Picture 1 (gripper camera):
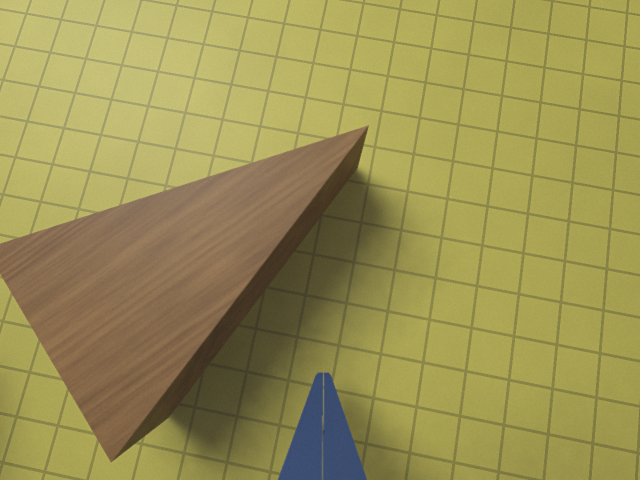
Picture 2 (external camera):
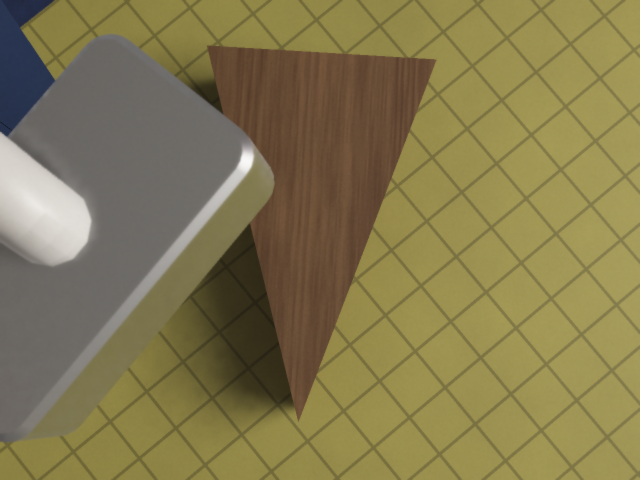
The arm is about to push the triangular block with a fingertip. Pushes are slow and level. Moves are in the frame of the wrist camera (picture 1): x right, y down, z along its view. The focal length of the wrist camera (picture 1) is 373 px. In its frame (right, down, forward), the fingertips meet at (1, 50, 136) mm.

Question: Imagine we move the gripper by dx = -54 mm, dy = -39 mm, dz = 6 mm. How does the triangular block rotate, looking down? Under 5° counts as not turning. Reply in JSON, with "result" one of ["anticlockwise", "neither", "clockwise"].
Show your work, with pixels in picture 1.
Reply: The push goes from (323, 376) to (182, 269).
In picture 1, it goes mostly left.
The center of mass is at (183, 275). Projected to the push's height, it's at (189, 275).
The push's line passes through the center of mass.
Pushing left, through the center of mass, slides it with almost no turn.
Answer: {"result": "neither"}
